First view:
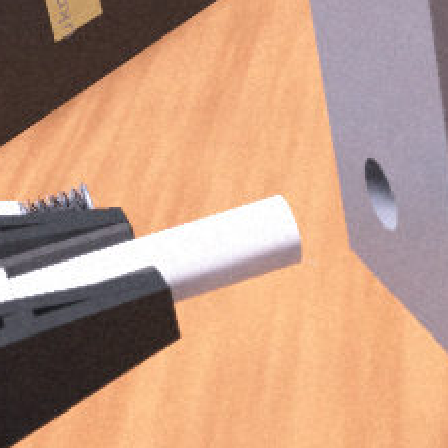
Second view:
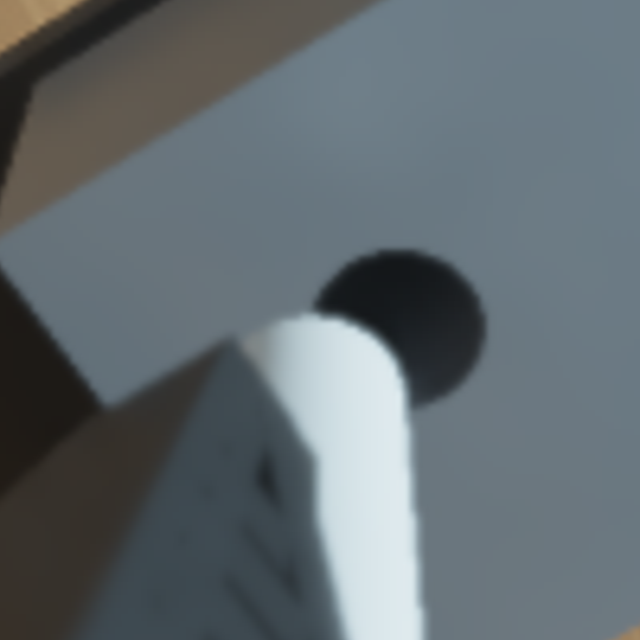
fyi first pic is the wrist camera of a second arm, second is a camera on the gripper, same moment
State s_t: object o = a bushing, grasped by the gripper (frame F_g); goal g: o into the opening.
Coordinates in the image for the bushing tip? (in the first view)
(288, 229)

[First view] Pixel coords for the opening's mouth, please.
(380, 193)

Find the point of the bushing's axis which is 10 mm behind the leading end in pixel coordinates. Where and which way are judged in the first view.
(201, 256)

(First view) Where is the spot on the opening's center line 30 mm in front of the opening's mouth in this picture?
(114, 277)

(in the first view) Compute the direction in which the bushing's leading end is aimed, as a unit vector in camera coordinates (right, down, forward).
[0.94, -0.27, 0.20]

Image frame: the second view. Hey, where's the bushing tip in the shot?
(309, 402)

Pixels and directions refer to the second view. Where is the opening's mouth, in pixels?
(397, 331)

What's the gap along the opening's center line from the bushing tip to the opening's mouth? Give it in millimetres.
9.9 mm

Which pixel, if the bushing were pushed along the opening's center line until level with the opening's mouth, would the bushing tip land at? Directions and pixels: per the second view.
(310, 302)

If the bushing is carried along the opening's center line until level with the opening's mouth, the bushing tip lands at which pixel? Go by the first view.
(371, 202)

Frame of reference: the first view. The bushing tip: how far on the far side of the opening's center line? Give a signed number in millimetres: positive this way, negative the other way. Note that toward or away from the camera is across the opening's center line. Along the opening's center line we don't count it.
4.1

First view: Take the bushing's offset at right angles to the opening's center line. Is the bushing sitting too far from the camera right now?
Yes
